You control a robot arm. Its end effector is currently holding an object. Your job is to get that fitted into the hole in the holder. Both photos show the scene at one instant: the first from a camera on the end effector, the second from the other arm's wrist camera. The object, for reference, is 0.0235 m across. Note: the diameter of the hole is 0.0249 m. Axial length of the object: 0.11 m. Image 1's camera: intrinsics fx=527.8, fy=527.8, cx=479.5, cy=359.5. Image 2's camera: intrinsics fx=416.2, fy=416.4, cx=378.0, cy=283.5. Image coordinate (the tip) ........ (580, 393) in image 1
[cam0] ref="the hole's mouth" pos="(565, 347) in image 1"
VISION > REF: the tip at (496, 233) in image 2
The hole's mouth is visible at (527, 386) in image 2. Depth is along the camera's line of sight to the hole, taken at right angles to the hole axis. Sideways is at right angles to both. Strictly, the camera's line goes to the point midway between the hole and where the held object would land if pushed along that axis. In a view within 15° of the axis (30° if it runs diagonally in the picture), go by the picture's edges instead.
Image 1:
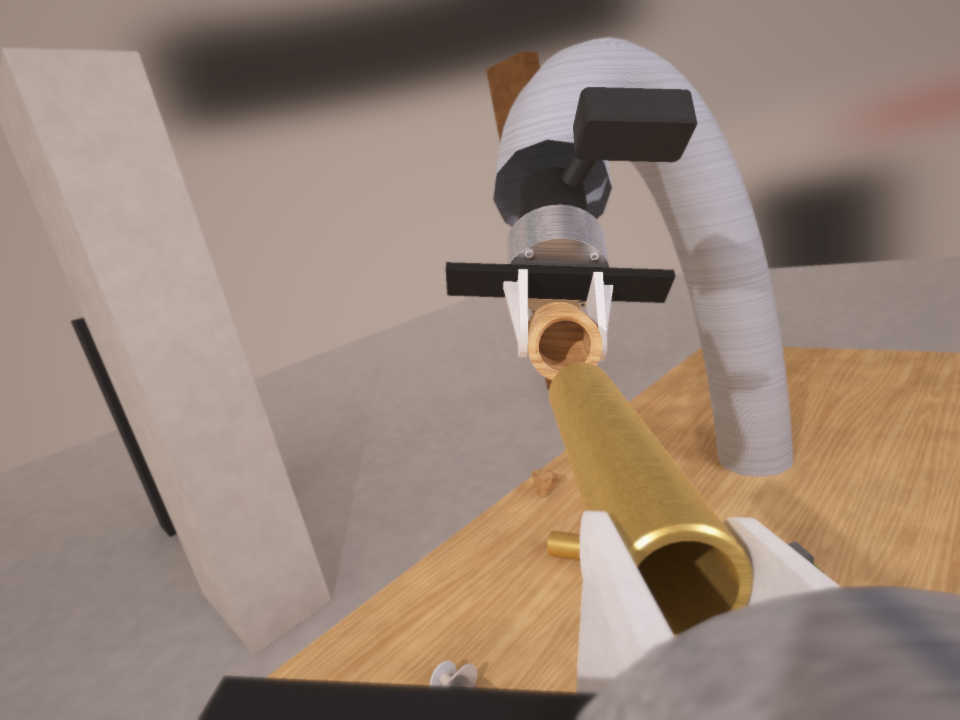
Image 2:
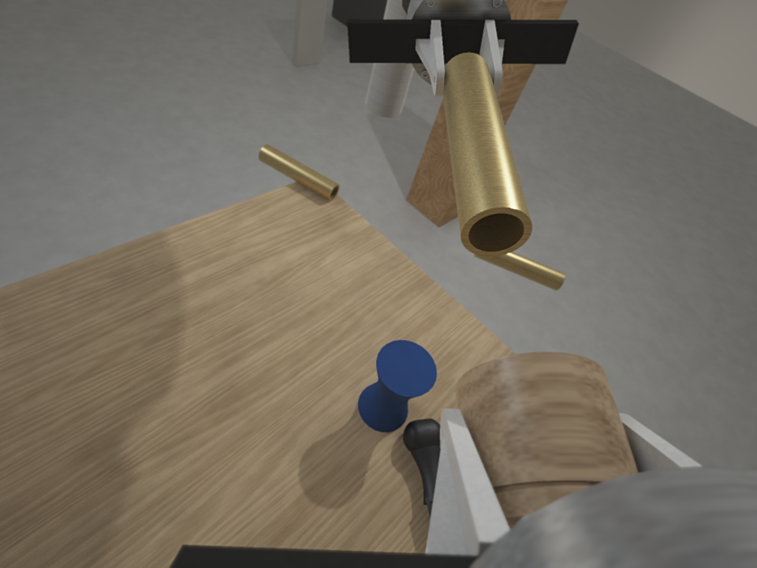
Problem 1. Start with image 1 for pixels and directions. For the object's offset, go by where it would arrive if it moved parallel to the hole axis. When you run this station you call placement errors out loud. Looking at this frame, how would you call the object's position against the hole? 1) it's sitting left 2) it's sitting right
1
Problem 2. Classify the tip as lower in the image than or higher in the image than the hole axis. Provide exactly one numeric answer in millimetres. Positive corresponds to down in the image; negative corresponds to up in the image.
5
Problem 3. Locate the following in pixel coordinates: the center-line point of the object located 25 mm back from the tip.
(593, 416)
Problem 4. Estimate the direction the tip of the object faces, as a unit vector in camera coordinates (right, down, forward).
[0.03, -0.24, 0.97]
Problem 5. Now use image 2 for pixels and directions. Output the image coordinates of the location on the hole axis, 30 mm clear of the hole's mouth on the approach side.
(508, 288)
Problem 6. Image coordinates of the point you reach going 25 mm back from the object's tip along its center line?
(486, 185)
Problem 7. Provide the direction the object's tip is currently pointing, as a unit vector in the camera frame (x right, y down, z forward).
[-0.03, 0.79, -0.61]
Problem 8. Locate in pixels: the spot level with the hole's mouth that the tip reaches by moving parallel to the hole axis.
(527, 394)
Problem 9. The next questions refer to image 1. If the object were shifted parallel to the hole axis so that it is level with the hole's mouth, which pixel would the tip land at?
(561, 357)
